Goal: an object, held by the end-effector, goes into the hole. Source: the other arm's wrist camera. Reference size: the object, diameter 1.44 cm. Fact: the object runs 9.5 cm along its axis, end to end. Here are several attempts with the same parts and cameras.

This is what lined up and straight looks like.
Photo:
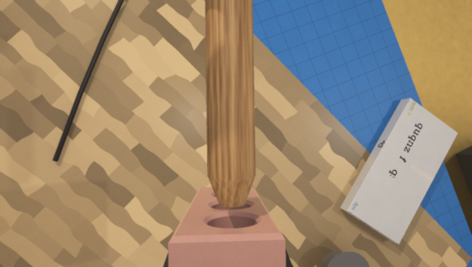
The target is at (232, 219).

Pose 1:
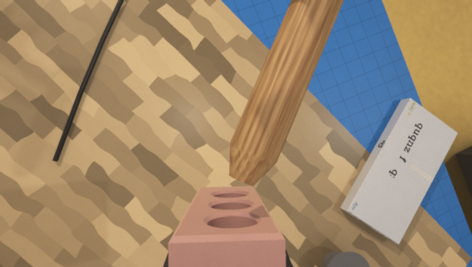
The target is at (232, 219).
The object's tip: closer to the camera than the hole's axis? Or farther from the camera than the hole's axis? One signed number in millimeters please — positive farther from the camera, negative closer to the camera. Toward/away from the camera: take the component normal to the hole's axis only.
-3.5
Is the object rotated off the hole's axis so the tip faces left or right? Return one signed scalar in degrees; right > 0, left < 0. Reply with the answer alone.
-24
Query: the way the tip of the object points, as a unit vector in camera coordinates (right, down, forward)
[-0.39, 0.92, -0.07]

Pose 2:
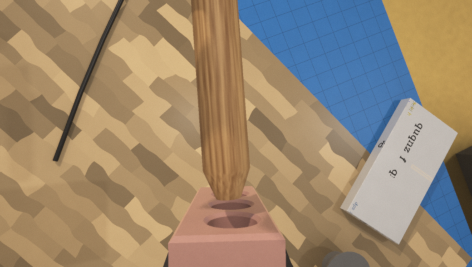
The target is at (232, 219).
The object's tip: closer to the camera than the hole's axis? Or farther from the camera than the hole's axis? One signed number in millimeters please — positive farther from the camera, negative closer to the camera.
1.7
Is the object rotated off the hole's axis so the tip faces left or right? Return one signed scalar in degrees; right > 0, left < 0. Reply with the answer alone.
3
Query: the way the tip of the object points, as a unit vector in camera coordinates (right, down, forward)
[0.07, 1.00, -0.03]

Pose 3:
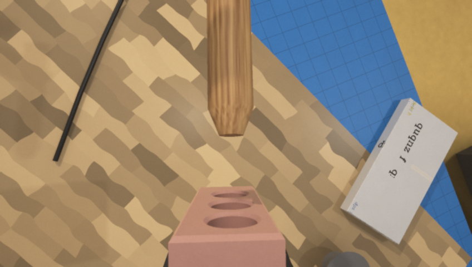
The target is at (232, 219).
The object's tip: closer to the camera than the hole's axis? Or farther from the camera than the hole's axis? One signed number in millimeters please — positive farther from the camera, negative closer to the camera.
2.7
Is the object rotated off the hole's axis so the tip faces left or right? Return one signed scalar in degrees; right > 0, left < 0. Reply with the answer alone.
0
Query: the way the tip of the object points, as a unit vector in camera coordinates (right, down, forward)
[0.02, 0.99, -0.13]

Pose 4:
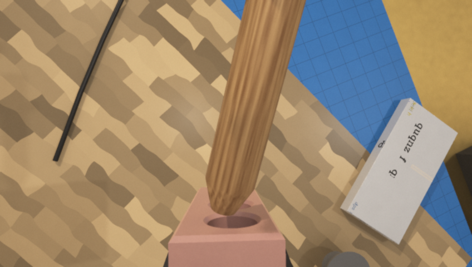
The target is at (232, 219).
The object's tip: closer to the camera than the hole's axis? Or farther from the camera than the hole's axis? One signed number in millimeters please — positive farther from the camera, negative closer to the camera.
-1.0
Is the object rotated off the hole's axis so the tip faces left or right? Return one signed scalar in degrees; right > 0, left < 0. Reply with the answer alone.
-14
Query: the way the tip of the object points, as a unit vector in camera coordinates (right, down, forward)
[-0.23, 0.95, 0.21]

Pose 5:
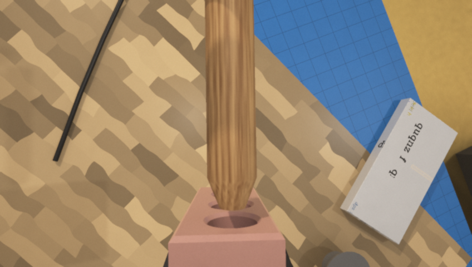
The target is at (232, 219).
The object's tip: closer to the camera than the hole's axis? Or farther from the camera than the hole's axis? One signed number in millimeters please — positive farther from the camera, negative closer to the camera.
-2.0
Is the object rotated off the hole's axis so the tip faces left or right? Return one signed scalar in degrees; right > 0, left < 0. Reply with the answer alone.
0
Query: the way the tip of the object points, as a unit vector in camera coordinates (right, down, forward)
[0.02, 1.00, -0.03]

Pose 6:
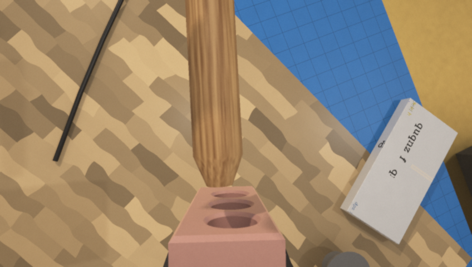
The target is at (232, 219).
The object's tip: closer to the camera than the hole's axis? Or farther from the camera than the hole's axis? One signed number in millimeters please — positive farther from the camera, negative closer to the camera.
-2.1
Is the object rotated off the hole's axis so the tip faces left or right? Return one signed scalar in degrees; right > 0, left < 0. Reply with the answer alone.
2
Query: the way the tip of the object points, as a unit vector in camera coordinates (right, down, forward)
[0.06, 1.00, -0.03]

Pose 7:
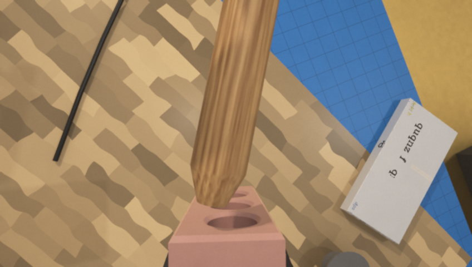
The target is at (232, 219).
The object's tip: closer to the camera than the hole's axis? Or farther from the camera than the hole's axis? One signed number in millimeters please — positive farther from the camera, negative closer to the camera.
-11.6
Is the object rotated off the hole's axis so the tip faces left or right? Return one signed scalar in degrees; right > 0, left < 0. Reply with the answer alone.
-12
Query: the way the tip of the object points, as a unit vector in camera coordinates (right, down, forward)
[-0.19, 0.98, -0.04]
